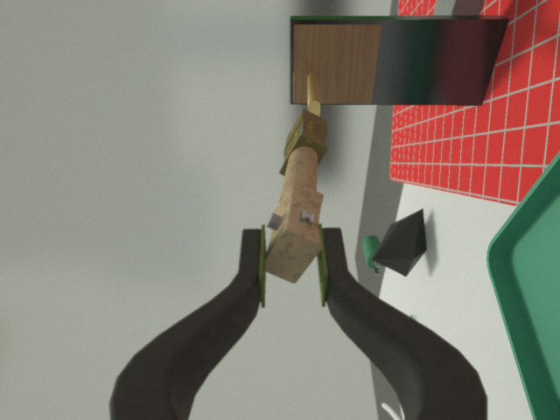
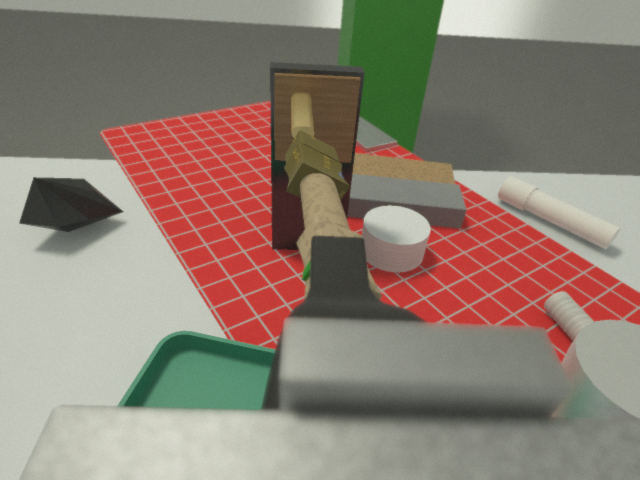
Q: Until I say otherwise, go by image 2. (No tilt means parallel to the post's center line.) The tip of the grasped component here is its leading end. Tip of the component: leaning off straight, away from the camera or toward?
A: Away

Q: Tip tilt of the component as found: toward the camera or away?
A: As found, the tip is tilted 3.0° away from the camera.

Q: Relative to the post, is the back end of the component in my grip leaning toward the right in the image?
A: Yes

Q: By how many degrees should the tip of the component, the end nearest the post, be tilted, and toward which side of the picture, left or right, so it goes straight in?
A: 3.5° to the right

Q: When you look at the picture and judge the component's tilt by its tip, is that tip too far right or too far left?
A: The tip is too far left.

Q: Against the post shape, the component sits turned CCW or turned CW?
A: CW

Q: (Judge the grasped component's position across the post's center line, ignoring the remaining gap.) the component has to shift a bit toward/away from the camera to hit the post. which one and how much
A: away, 3.9 mm

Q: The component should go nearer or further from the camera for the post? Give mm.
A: Further, 3.9 mm.

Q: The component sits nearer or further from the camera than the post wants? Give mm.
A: Nearer, 3.9 mm.

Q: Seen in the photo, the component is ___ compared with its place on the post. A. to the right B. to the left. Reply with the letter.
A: A

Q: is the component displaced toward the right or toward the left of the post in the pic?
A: toward the right

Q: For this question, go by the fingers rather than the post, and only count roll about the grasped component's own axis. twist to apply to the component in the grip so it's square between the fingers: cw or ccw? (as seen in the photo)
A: ccw

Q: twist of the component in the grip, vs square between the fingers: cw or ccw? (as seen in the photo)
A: cw
